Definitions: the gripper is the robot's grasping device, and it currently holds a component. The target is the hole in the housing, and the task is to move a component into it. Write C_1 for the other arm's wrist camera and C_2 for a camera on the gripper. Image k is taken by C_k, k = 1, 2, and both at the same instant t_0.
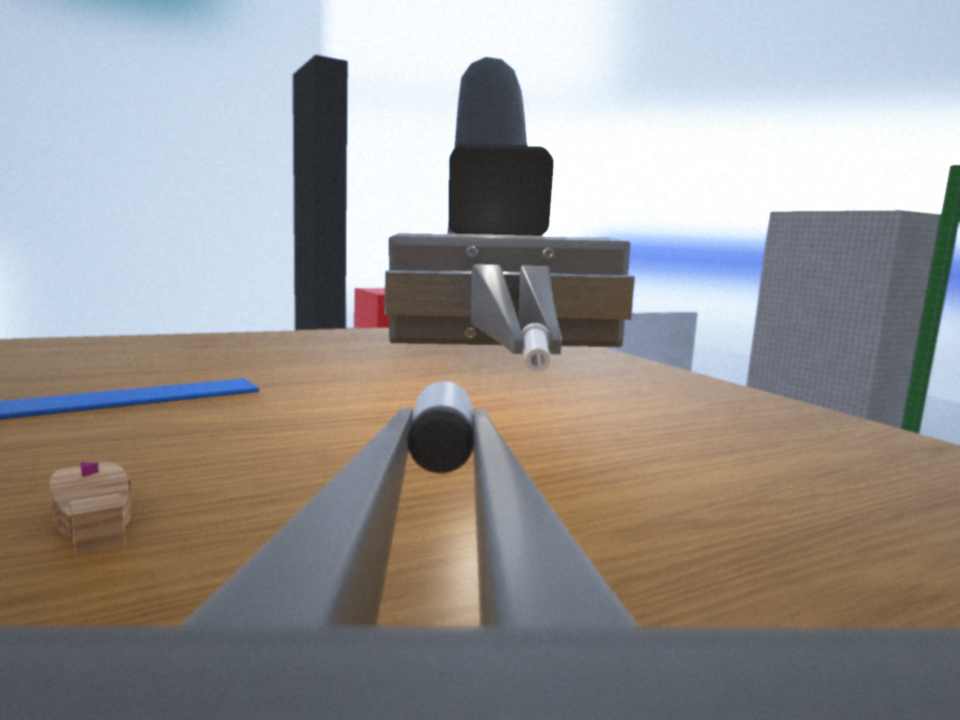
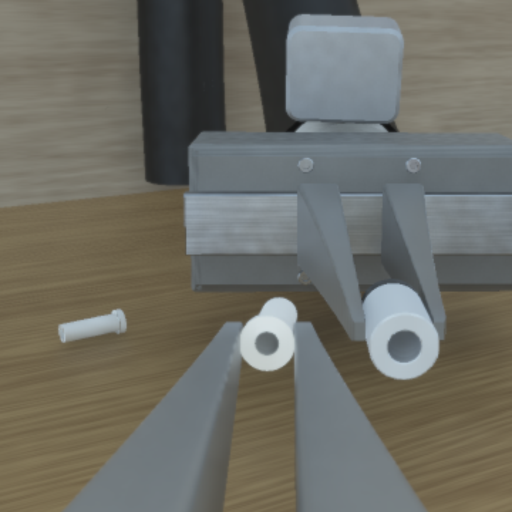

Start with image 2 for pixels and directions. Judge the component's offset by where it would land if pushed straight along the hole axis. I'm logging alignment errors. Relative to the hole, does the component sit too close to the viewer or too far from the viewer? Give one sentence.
It sits too close to the viewer.

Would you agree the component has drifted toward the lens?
Yes

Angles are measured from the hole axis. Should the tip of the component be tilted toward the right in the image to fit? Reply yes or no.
no

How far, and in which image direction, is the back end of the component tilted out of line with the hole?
3° to the left

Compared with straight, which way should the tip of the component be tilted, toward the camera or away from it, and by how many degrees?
Toward the camera, 7°

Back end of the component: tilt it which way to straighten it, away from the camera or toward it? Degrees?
Away from the camera, 7°

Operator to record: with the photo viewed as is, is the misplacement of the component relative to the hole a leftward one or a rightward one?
Leftward

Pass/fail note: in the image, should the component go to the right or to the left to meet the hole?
To the right

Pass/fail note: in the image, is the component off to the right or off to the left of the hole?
Off to the left
